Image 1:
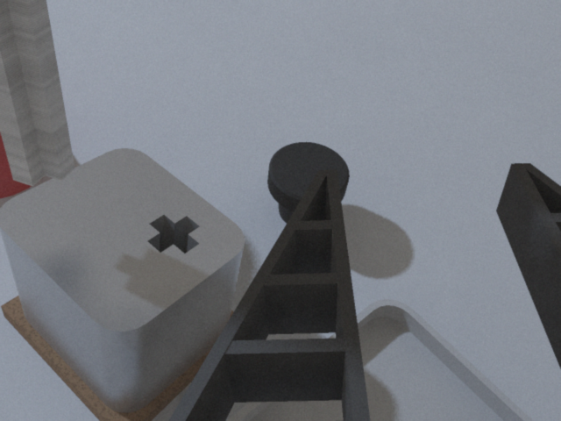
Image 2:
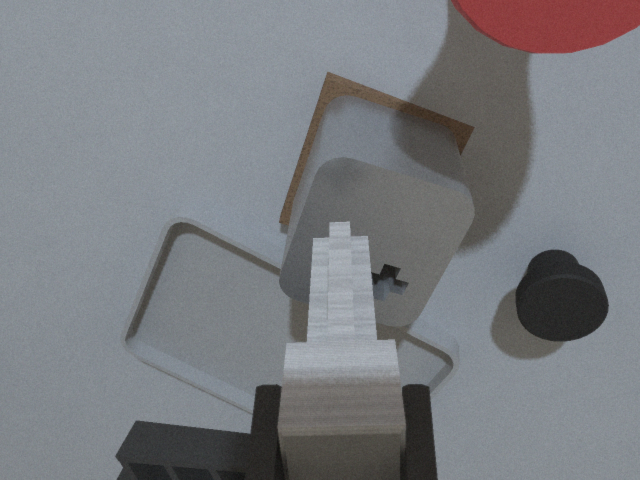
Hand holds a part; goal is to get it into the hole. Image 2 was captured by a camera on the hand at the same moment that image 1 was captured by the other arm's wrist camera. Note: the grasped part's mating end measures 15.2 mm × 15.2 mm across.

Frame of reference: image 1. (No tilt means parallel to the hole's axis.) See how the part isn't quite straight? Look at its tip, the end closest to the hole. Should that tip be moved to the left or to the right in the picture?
Left
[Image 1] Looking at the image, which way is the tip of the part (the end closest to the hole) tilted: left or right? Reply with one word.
right
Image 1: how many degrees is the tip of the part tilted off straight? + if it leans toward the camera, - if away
+4.4°
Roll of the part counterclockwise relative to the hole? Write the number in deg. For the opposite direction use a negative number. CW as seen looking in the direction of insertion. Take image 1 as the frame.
21.0
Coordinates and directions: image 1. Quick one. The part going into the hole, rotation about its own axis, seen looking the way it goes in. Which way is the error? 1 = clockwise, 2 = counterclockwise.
2
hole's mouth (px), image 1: (174, 233)
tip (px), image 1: (42, 166)
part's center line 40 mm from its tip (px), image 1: (9, 13)
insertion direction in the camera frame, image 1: [-0.17, 0.69, 0.70]
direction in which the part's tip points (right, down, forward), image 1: [-0.11, 0.74, 0.66]
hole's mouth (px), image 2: (384, 282)
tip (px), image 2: (340, 245)
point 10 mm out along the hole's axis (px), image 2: (385, 302)
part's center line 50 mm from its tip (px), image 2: (342, 370)
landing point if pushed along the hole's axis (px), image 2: (343, 204)
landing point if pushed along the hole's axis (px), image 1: (53, 223)
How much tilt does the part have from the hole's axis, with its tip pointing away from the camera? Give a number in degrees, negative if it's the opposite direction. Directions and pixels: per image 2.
4.3
